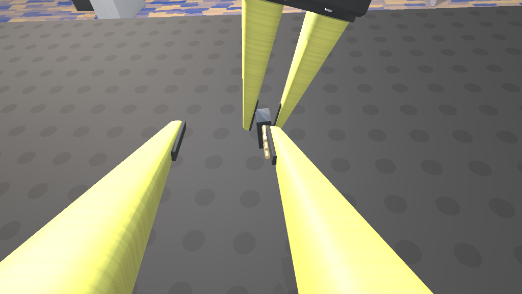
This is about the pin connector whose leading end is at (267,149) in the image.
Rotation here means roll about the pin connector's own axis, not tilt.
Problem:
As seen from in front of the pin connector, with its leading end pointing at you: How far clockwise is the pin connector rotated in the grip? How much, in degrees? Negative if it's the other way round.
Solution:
-19

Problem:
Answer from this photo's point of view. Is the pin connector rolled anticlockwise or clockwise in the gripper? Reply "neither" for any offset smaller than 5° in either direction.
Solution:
anticlockwise
